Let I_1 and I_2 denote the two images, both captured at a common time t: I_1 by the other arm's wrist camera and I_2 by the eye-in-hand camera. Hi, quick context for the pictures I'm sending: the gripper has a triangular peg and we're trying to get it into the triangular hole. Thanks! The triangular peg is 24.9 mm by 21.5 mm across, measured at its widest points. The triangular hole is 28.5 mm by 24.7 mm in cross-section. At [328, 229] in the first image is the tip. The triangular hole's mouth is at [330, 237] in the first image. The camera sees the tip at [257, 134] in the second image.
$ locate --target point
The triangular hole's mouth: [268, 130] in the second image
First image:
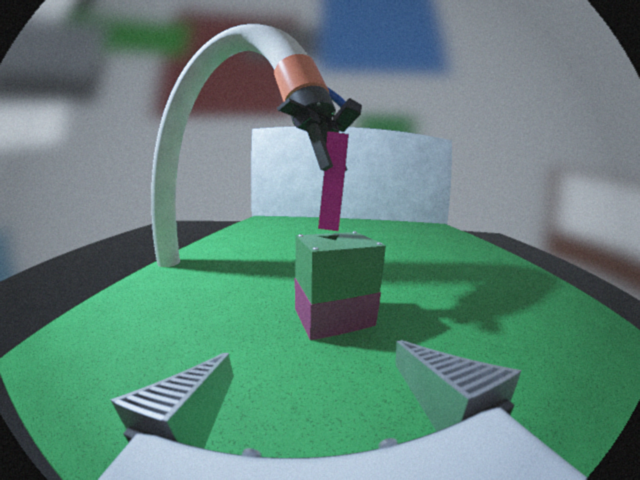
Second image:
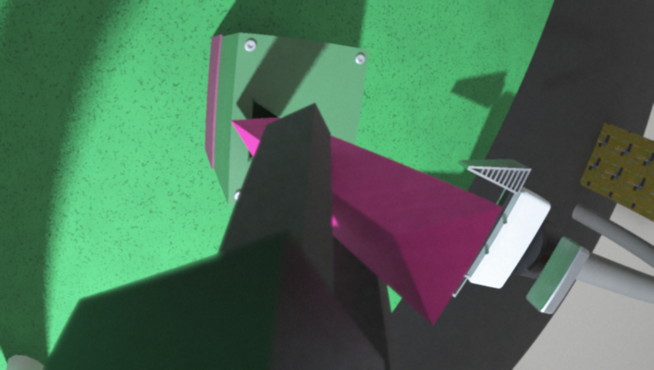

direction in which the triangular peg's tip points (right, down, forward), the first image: [-0.10, 0.97, 0.22]
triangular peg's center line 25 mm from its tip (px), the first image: [330, 208]
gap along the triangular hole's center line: 8 mm

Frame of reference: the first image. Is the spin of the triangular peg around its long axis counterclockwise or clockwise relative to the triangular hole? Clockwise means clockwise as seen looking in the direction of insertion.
counterclockwise
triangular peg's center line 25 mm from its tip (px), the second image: [274, 145]
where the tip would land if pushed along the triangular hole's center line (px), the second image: [253, 130]
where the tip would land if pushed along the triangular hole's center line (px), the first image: [328, 235]

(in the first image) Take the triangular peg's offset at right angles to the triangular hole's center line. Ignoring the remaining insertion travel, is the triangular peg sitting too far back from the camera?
Yes.

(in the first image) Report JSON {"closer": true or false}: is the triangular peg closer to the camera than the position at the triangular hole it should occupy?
{"closer": false}
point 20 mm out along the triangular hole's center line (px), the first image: [331, 220]
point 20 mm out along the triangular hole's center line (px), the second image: [280, 141]

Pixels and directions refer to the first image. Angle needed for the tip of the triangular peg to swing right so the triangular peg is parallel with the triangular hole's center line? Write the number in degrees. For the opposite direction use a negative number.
4

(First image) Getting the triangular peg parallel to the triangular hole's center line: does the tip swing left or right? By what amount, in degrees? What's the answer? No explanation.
4 degrees right

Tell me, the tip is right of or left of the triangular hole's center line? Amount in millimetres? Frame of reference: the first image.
3 mm left

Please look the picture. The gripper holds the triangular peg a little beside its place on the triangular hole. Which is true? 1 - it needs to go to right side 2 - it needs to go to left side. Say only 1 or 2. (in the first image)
1

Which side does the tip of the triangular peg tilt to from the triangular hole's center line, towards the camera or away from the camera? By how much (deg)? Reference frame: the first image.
1 degree towards

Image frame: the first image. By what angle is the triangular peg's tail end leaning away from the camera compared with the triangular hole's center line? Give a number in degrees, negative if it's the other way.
1

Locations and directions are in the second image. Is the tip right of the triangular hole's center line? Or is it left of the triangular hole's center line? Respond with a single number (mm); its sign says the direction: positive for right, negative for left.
-7
